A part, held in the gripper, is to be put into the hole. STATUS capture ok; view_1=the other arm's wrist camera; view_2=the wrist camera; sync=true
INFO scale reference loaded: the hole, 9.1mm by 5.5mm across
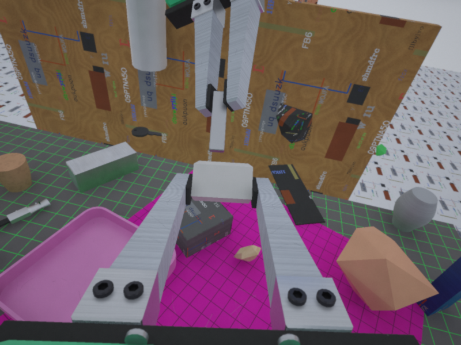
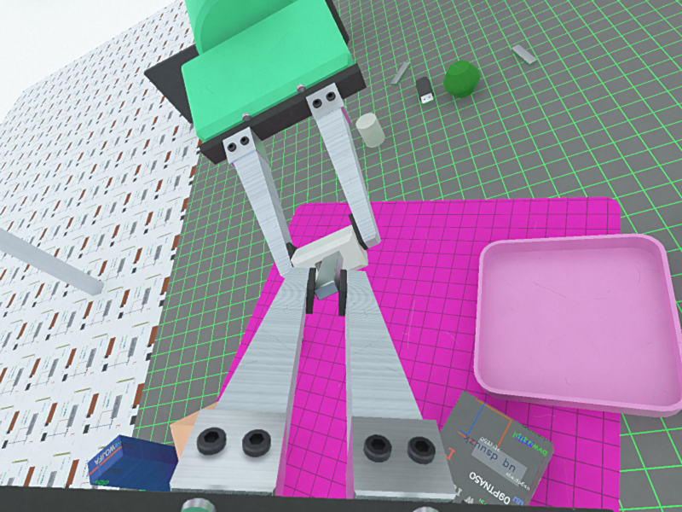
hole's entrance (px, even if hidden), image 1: [226, 165]
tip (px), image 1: [216, 151]
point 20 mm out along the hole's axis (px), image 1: [228, 131]
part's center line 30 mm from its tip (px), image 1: [220, 101]
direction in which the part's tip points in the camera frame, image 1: [-0.05, 0.97, -0.26]
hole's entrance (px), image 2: [325, 265]
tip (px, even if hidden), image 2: [333, 258]
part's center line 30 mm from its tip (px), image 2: [327, 285]
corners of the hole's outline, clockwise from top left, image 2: [314, 264], [332, 256], [337, 266], [319, 274]
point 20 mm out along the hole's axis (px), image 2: [321, 281]
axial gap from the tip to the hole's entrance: 7 mm
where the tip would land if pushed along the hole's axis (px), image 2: [334, 254]
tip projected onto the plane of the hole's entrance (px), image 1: [215, 163]
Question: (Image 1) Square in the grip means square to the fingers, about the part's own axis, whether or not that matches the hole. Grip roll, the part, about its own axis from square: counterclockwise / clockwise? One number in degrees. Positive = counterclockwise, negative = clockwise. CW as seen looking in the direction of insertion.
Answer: 31
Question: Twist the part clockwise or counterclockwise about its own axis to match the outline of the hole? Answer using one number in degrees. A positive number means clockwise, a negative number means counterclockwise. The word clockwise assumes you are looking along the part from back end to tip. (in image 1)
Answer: 2
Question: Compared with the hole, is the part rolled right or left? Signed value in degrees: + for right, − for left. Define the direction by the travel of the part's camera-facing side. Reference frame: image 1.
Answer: 2
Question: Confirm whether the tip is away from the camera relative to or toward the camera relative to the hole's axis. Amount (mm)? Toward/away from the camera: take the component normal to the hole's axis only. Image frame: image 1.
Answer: toward, 3 mm
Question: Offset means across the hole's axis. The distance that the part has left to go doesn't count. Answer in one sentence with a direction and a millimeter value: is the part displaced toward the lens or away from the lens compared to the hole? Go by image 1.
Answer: It is displaced 3 mm toward the lens.
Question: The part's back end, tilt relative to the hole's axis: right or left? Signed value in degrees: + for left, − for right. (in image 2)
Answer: 0
